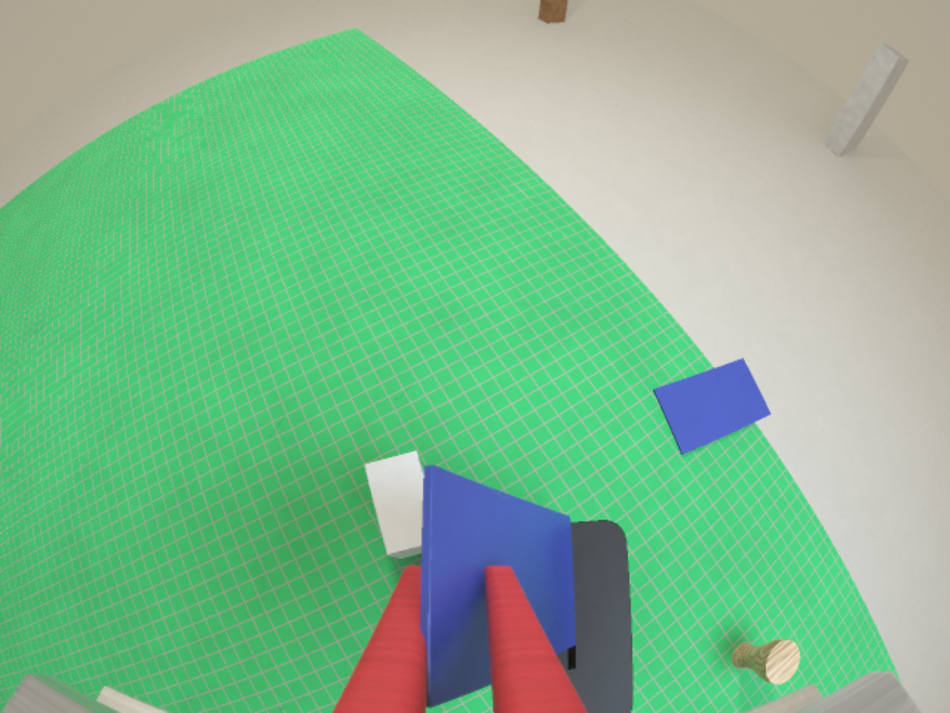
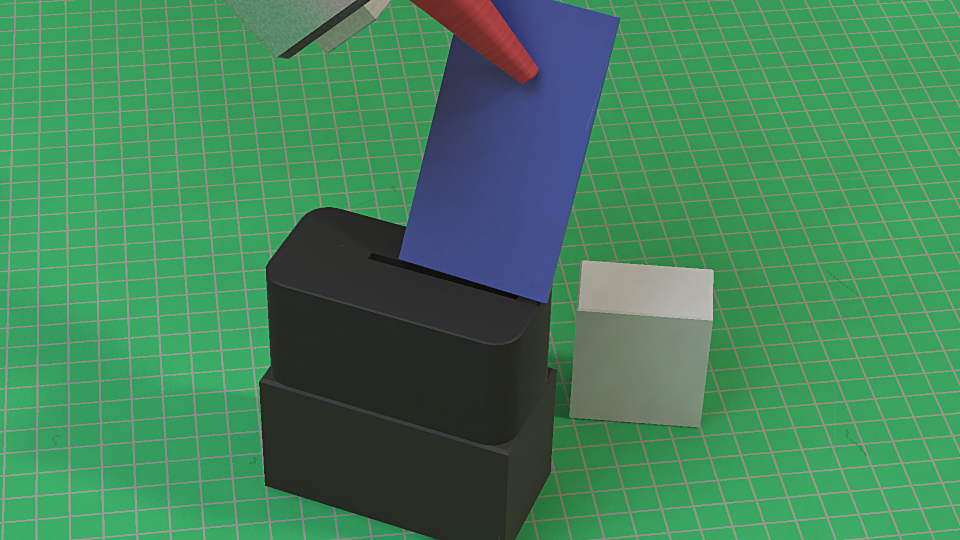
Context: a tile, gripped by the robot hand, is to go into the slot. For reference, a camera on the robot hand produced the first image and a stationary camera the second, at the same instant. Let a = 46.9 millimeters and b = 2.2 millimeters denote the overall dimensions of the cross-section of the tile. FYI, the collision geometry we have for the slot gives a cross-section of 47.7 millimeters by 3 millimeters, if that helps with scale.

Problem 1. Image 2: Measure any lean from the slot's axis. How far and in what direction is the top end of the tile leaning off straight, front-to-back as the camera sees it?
29° away from the camera

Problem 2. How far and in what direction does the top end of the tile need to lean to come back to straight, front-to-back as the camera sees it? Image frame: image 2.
29° toward the camera

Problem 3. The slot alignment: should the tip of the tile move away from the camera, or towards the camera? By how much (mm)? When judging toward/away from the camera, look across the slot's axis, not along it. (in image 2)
away, 3.6 mm

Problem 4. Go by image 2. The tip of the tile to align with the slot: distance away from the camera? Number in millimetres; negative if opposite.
3.6

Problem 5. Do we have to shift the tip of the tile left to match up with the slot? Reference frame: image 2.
yes

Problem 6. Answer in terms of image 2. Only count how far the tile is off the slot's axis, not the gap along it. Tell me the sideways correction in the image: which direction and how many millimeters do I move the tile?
Left, 8.7 mm

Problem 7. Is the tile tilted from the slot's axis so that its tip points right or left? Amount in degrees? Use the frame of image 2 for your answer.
left, 13 deg

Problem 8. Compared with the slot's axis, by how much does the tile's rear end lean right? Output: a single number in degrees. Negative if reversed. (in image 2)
13
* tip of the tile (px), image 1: [570, 580]
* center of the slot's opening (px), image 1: [570, 606]
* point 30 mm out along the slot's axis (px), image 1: [595, 612]
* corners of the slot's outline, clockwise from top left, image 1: [563, 541], [571, 540], [576, 669], [567, 669]
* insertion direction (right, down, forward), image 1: [-0.04, 0.47, 0.88]
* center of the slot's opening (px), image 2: [443, 275]
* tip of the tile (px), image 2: [472, 281]
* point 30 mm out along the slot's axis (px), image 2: [444, 196]
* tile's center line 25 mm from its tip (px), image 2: [492, 199]
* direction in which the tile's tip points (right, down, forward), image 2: [-0.24, 0.96, 0.17]
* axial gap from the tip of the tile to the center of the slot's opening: 1.2 mm
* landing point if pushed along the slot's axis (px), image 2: [472, 284]
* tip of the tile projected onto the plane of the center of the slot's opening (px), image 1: [569, 580]
